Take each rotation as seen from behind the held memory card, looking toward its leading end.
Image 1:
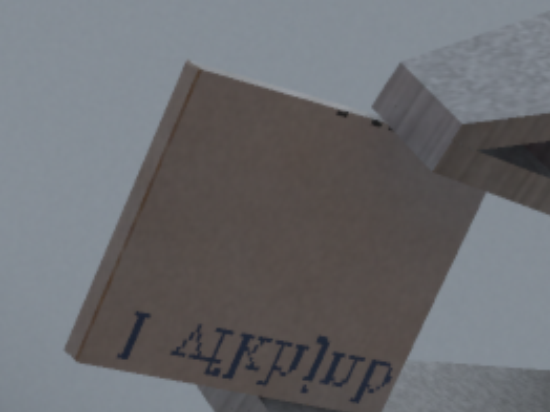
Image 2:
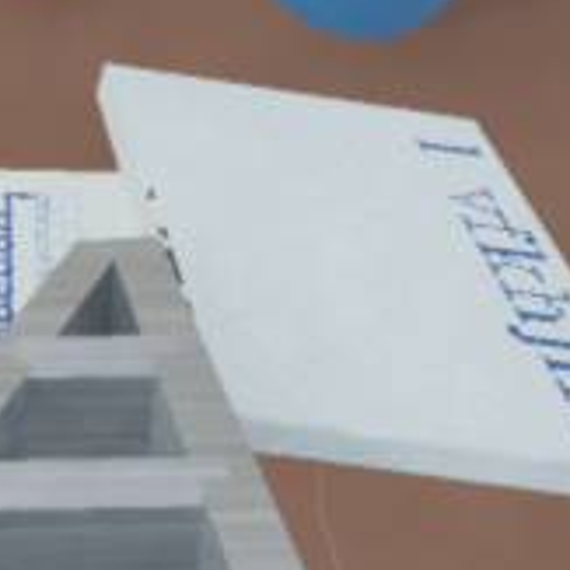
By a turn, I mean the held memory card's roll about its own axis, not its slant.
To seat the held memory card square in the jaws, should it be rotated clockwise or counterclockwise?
Counterclockwise
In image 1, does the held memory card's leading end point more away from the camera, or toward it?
Toward
